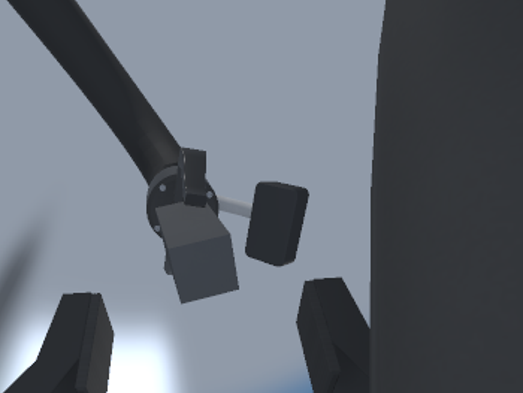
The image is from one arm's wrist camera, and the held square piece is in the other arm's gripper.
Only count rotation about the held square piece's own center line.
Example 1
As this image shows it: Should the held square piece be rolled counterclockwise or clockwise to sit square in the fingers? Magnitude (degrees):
clockwise, 19.9°
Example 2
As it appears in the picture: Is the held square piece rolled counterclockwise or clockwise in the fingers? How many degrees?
counterclockwise, 19.9°
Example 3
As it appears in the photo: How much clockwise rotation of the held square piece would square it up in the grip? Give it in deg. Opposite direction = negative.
+19.9
